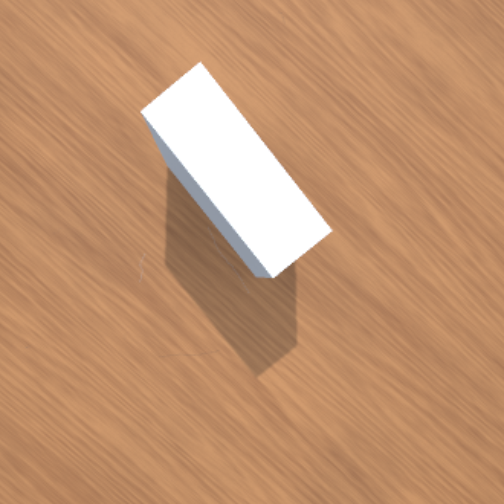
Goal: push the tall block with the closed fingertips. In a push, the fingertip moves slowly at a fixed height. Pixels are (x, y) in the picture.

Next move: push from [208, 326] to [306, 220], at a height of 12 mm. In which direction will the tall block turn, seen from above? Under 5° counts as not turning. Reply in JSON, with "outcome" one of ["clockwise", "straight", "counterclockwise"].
{"outcome": "counterclockwise"}
